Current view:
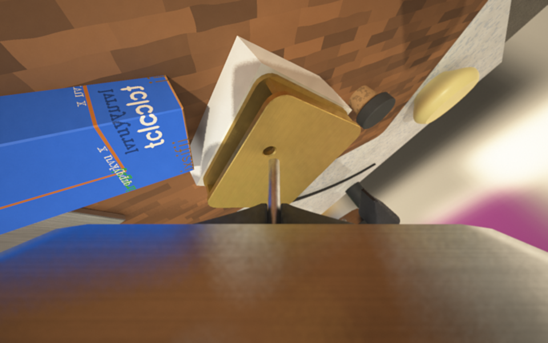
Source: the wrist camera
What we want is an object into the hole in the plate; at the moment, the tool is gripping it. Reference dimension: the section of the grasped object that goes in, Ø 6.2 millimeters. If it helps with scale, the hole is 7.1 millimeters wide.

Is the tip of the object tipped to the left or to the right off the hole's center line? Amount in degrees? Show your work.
Tip at [274, 161]
30 mm back along its center line: [274, 213]
If it were straight, that would be at [296, 209]
The difference has a component of 22.2 px to the left
At about 2.16 px/mm, that's 22.2 / 2.16 = 10.3 mm
Its rear end leans asin(10.3 / 30) = 20° that way, so its tip points to the right
Answer: right, 20 deg
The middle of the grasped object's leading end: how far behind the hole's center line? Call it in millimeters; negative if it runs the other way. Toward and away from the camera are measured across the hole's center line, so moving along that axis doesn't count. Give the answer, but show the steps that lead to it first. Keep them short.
Tip at [274, 161], hole at [269, 151]
Gap along the axis ≈ 7.1 mm
Pushed straight in, it lands at [269, 152]
Its miss has a component of 0.7 px away from the viewer
Scale that way ≈ 1.13 px/mm
Offset = 0.7 / 1.13 = 0.6 mm
Answer: 0.6
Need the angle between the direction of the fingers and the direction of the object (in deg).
46 deg
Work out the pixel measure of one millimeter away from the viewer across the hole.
1.1
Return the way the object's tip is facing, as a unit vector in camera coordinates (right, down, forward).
[0.00, -0.82, 0.57]
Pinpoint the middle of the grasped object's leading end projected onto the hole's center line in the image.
[273, 161]
